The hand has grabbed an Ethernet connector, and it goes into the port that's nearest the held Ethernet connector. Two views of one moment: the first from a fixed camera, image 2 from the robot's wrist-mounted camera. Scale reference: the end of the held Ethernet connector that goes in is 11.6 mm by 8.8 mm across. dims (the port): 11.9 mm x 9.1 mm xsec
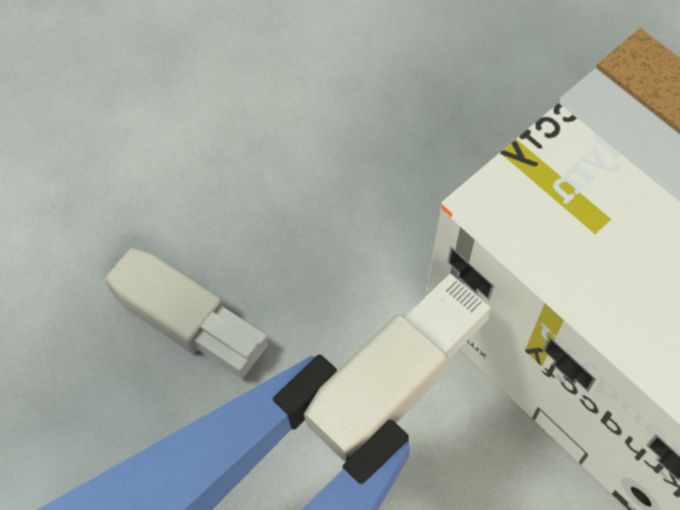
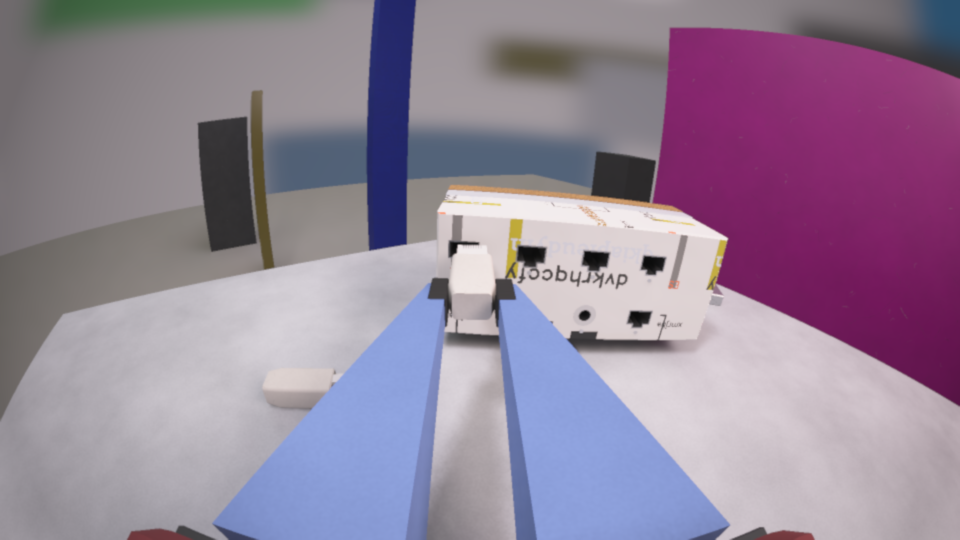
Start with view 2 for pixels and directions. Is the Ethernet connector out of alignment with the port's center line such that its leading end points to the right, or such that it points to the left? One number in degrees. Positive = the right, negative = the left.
-2

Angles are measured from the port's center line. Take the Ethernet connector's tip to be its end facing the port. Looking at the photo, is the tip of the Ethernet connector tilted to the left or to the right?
To the left.

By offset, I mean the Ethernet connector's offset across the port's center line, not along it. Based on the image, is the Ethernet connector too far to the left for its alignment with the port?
No

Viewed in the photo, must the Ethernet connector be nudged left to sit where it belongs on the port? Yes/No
Yes

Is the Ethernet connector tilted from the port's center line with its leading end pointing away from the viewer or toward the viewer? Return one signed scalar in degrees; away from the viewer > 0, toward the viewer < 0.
-1
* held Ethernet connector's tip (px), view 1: (470,296)
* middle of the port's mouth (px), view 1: (470,273)
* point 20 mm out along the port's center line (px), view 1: (405,331)
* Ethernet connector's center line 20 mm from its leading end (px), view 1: (406,358)
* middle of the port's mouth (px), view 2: (463,250)
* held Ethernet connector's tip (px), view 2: (472,252)
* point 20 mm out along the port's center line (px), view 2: (460,267)
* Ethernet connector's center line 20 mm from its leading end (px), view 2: (472,272)
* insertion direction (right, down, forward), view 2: [0.02, -0.38, 0.92]
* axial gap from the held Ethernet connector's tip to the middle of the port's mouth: 4.2 mm
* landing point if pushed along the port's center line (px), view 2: (472,249)
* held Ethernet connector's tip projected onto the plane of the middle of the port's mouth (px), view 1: (483,284)

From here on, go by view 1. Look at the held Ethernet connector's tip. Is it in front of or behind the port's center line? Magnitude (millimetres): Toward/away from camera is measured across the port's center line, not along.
1.5 mm in front
